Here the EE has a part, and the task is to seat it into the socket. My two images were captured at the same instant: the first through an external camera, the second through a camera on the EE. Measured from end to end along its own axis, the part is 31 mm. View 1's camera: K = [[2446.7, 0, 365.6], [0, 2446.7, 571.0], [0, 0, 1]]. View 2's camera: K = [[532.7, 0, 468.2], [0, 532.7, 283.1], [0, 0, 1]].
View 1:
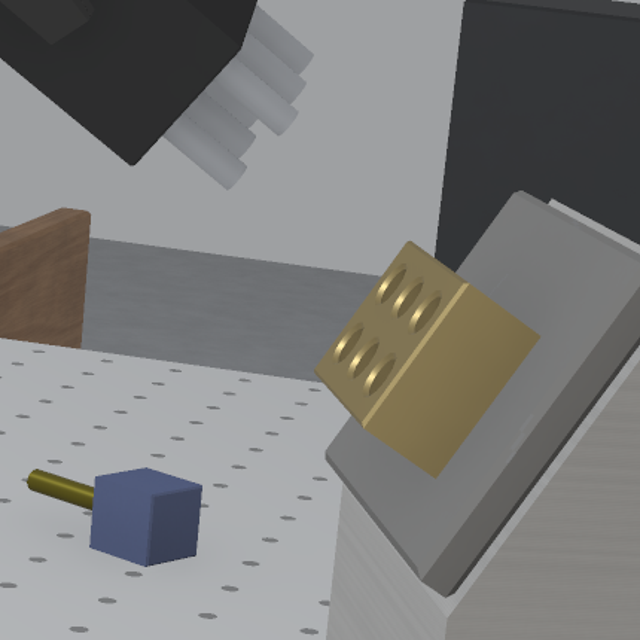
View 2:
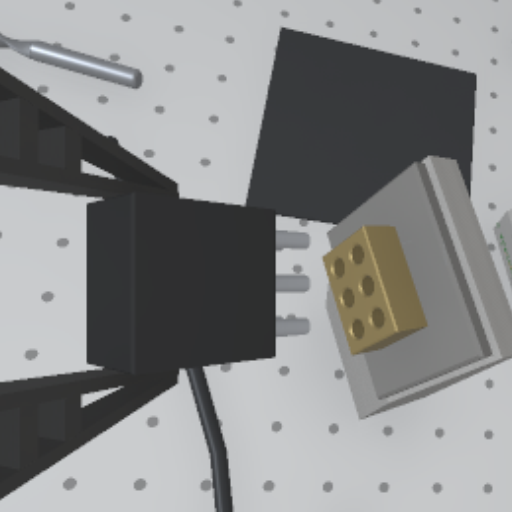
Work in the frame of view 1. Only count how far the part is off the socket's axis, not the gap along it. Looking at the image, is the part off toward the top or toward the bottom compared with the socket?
It's off toward the top of the image.
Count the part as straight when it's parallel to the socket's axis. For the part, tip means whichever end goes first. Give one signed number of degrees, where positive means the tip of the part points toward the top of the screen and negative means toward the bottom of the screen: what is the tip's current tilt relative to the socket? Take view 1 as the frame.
-4
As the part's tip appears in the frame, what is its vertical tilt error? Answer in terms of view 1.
Tip tilted down
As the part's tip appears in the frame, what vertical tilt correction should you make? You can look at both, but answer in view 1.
Tip tilted up
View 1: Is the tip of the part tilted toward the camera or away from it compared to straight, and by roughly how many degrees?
Toward the camera, 2°
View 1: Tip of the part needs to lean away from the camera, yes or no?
Yes
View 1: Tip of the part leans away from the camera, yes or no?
No
